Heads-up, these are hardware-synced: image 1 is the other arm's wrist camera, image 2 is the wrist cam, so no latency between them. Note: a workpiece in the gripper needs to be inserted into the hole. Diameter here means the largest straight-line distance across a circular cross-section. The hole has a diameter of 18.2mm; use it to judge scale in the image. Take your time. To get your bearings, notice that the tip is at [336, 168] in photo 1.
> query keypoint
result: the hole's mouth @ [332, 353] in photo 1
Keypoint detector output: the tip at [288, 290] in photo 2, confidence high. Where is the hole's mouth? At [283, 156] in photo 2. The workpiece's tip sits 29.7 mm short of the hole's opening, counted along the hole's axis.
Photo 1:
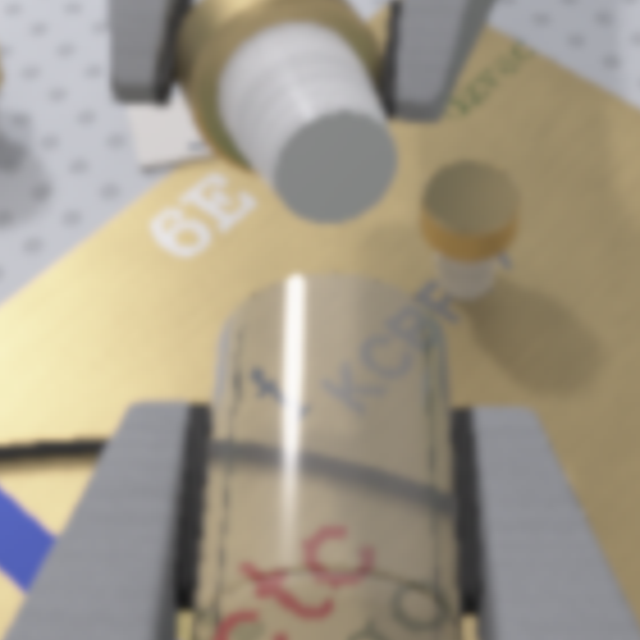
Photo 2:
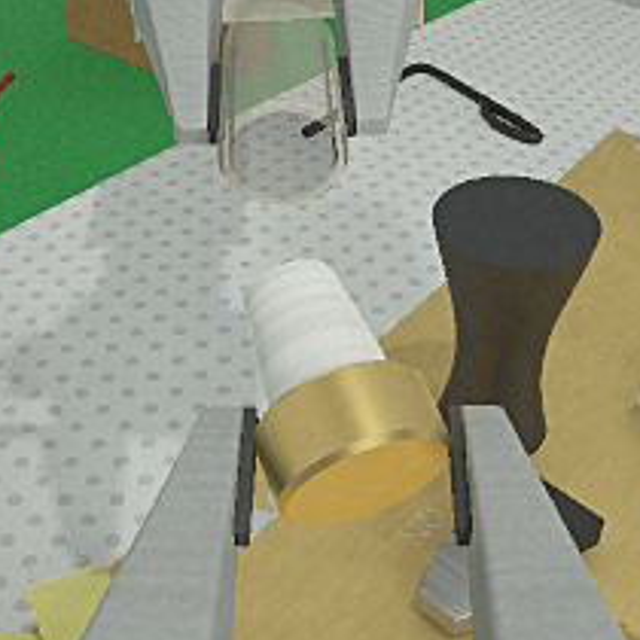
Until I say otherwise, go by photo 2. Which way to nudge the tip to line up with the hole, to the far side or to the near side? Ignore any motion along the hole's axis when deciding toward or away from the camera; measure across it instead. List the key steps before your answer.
Photo 2: tip at [288, 290], hole at [283, 156]
Photo 1: tip at [336, 168], hole at [332, 353]
Let g be the gap along the axis, d the offset away from photo 2's camera, and s the offset to the right in photo 2
s ≈ 0.0 mm
In photo 2 it looks 19.5 mm out along the axis: 0.6 g + 0.8 d = 19.5
In photo 1 it looks 20.2 mm out along the axis: 0.73 g - 0.69 d - 0.01 s = 20.2
Solving: g = 29.7 mm, d = 2.1 mm
So: Near side
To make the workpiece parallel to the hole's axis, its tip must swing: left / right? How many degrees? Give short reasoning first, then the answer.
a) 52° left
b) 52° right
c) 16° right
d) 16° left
Tip at [288, 290]
30 mm back along its center line: [362, 469]
If it were straight, that would be at [296, 458]
The difference has a component of 66.5 px right
At about 7.82 px/mm, that's 66.5 / 7.82 = 8.5 mm
Its back end leans asin(8.5 / 30) = 16° that way, so its tip points left
So: c
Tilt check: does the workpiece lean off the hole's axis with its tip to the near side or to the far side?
Near side
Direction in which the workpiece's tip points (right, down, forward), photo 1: [0.26, 0.42, -0.87]
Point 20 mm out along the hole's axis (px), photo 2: [286, 236]
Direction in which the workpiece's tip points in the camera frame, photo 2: [-0.33, -0.74, 0.59]
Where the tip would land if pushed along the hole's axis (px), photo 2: [283, 165]
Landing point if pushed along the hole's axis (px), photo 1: [333, 367]
